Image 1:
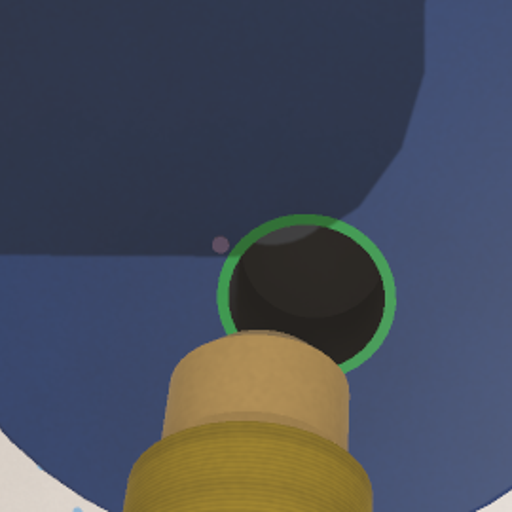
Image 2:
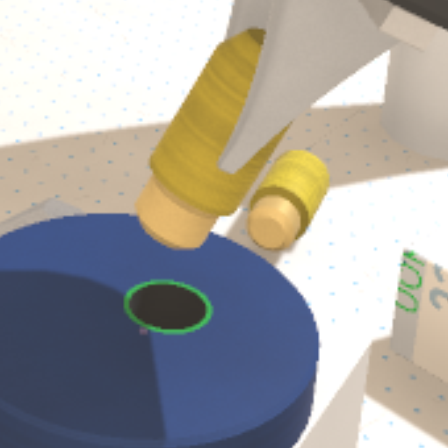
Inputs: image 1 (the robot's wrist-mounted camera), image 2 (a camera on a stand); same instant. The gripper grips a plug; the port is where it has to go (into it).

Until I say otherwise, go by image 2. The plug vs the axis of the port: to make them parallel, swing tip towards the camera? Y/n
no

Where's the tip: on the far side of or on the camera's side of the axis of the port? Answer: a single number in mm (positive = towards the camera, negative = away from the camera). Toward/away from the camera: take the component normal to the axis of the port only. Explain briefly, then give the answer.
Image 2: tip at (163, 231), port at (167, 306)
Image 1: tip at (261, 369), port at (306, 298)
Let g be the gap along the axis, d the offset away from image 2's camera, and s the offset to the right in image 2
s ≈ -2.4 mm
In image 2 it looks 16.6 mm out along the axis: 0.82 g + 0.57 d = 16.6
In image 1 it looks -3.4 mm across the axis (right is positive): 1.0 d = -3.4
Solving: g = 22.6 mm, d = -3.4 mm
So: 3.4

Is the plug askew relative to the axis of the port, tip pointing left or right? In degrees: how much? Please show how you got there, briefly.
Tip at (163, 231)
30 mm back along its center line: (227, 127)
If it were straight, that would be at (171, 115)
The difference has a component of 56.3 px right
At about 4.47 px/mm, that's 56.3 / 4.47 = 12.6 mm
Its rear end leans asin(12.6 / 30) = 25° that way, so its tip points left
So: left, 25°
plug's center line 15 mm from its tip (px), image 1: (249, 503)
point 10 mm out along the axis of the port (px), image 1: (300, 337)
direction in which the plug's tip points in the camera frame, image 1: [0.00, -0.60, 0.80]
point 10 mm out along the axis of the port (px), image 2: (170, 270)
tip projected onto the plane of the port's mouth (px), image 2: (157, 313)
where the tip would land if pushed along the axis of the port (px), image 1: (280, 275)
